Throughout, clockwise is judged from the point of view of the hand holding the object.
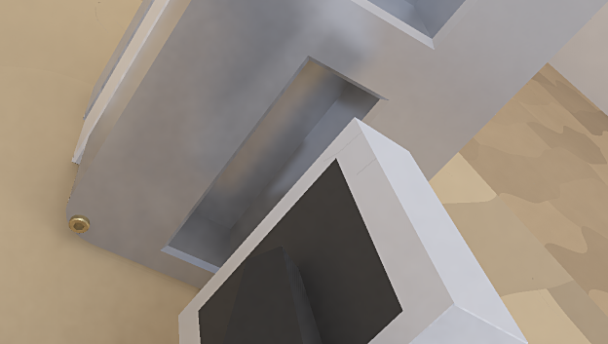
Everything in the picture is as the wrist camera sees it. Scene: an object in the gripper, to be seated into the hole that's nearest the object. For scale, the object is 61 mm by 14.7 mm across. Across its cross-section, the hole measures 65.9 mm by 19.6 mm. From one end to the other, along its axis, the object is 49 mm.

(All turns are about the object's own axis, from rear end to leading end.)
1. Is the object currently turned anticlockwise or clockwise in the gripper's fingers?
Anticlockwise
